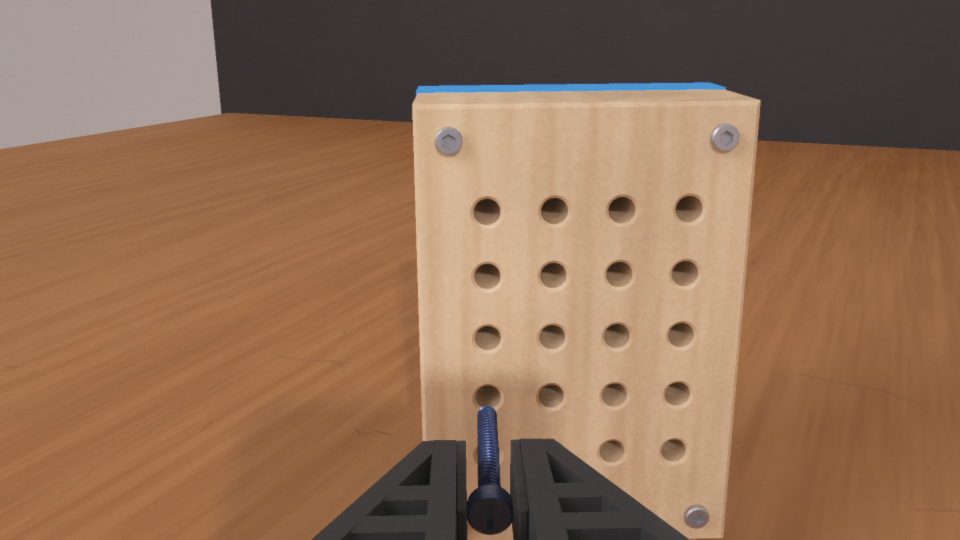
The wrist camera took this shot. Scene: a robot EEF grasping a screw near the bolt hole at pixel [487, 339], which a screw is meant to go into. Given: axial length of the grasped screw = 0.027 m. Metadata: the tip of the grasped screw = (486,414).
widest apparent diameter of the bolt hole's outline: 26 px
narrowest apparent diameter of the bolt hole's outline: 24 px
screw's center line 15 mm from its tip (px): (488,466)
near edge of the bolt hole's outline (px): (486,327)
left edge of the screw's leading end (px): (477,414)
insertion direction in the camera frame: [-0.02, -0.29, 0.96]
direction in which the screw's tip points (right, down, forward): [0.00, -0.30, 0.95]
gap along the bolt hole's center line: 16 mm
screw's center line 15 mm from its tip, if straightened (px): (490,465)
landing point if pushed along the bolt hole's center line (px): (484,370)
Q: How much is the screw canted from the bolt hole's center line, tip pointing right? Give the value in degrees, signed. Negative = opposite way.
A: 1
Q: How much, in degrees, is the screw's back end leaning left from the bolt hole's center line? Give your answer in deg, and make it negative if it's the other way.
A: 1
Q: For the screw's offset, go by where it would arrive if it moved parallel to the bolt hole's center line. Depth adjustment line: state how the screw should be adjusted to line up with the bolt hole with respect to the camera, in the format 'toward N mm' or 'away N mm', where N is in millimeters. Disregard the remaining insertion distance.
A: toward 6 mm
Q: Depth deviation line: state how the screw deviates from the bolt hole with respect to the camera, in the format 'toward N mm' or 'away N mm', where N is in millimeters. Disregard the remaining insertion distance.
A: away 6 mm
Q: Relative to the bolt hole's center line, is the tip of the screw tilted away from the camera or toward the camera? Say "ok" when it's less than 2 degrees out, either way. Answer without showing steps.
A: ok
